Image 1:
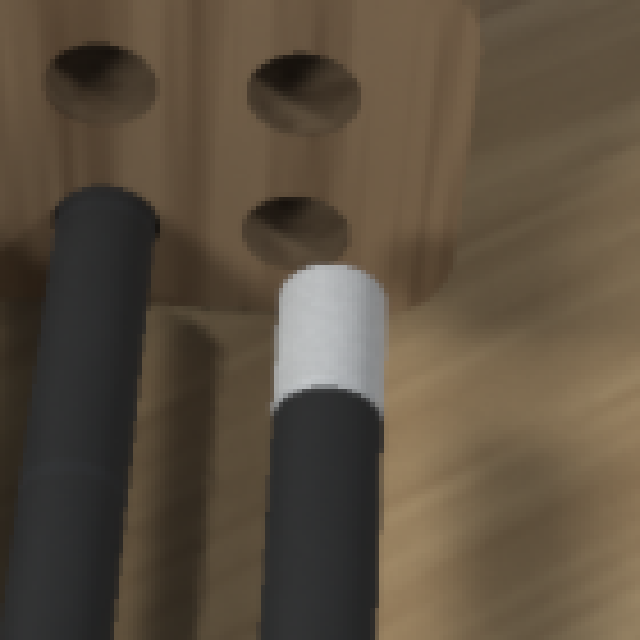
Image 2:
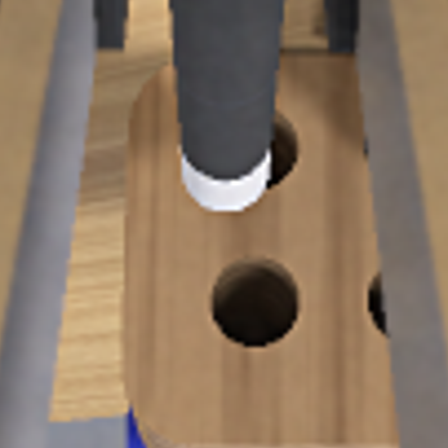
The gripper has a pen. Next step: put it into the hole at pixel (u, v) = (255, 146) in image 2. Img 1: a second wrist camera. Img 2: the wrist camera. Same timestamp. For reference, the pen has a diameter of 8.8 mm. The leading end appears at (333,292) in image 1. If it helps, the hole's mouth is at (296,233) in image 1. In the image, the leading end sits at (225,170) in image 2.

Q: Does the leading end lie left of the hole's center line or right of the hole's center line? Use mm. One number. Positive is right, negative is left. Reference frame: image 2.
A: -3
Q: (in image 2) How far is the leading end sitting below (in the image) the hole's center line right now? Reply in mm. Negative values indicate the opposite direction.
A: 6
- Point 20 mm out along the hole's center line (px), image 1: (287,394)
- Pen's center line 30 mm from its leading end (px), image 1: (321,566)
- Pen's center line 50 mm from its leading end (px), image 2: (226,30)
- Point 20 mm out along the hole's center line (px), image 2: (258,100)
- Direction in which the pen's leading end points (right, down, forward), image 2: [-0.04, 0.42, 0.91]
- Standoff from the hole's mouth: 13 mm
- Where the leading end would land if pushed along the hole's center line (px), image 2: (225,197)
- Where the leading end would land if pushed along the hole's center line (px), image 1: (337,191)
